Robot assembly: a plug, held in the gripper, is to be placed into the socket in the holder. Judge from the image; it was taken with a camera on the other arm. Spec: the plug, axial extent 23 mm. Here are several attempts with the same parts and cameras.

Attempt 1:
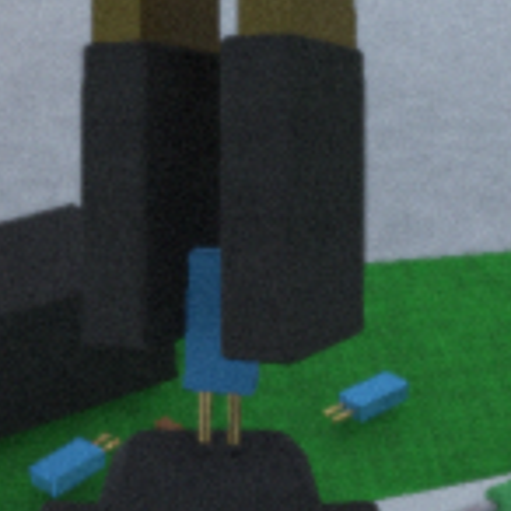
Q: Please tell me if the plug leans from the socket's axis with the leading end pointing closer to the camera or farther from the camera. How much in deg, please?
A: farther, 1 degree
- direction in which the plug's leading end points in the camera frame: [-0.04, 1.00, -0.02]

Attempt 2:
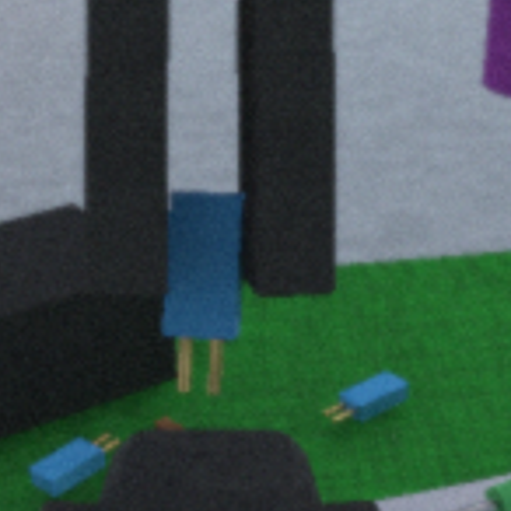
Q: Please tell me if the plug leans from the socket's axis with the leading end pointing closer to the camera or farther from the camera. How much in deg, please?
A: closer, 1 degree
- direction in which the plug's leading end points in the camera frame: [-0.05, 1.00, -0.06]

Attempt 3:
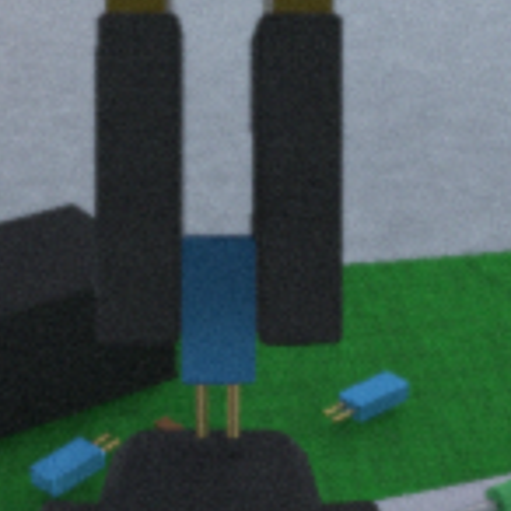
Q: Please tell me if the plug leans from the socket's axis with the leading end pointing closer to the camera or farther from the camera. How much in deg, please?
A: 0 degrees
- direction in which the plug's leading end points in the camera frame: [0.00, 1.00, -0.05]

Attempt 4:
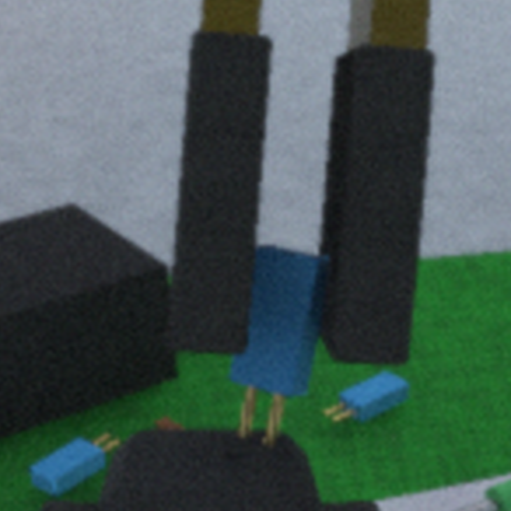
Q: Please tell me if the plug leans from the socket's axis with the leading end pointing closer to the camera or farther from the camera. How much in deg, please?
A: closer, 1 degree
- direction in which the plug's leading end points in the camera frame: [-0.19, 0.98, -0.05]

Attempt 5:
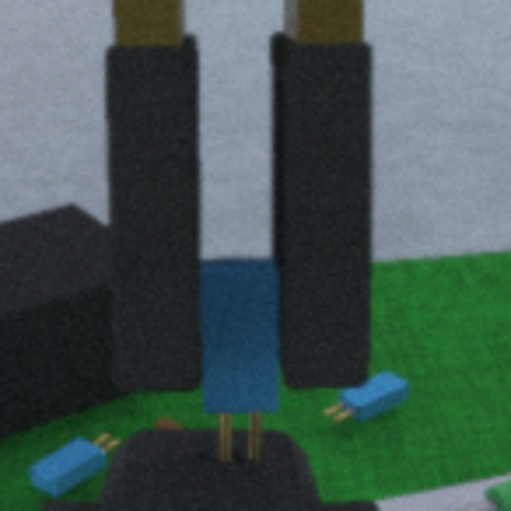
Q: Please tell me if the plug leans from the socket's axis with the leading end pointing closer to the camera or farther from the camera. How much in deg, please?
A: farther, 9 degrees
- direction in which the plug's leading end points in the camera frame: [0.01, 0.99, 0.11]

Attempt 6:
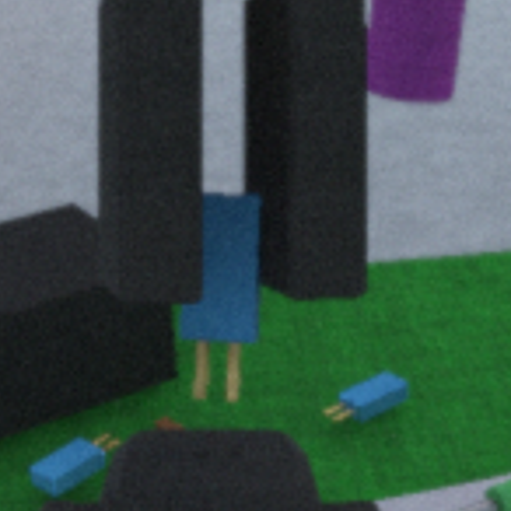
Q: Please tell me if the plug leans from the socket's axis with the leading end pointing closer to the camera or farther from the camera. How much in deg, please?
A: closer, 10 degrees
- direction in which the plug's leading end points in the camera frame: [-0.06, 0.98, -0.21]
